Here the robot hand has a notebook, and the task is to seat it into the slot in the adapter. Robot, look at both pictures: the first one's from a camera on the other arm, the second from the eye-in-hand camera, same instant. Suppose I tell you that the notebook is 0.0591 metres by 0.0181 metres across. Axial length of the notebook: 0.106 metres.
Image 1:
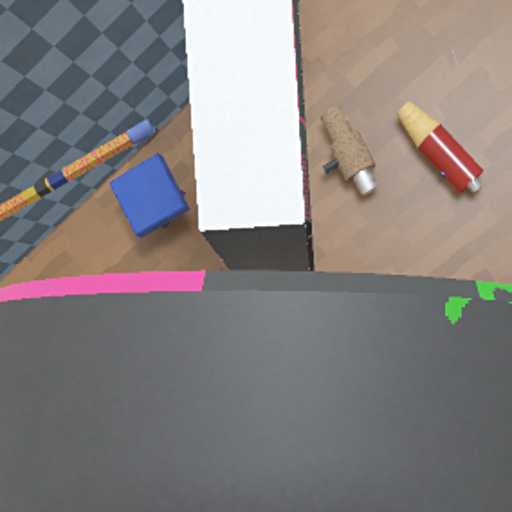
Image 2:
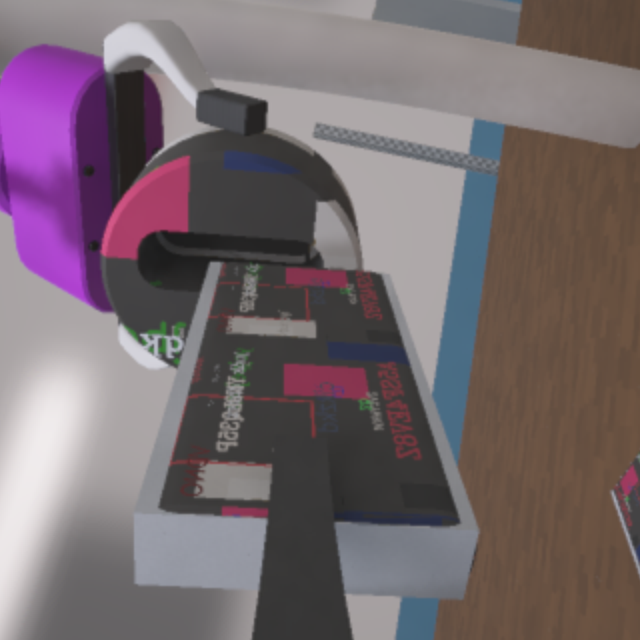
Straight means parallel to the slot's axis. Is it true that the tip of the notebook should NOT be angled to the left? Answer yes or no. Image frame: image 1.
no
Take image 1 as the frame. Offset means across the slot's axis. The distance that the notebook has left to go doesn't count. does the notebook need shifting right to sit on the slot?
no
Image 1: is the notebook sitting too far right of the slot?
yes
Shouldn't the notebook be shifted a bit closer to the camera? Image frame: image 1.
Yes
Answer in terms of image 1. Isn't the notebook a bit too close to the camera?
No
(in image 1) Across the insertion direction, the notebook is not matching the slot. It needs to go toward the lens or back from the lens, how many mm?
Toward the lens, 24.0 mm.
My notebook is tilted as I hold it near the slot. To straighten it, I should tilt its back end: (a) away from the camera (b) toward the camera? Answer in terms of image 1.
b
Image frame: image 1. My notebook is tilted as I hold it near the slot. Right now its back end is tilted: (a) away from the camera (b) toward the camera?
a
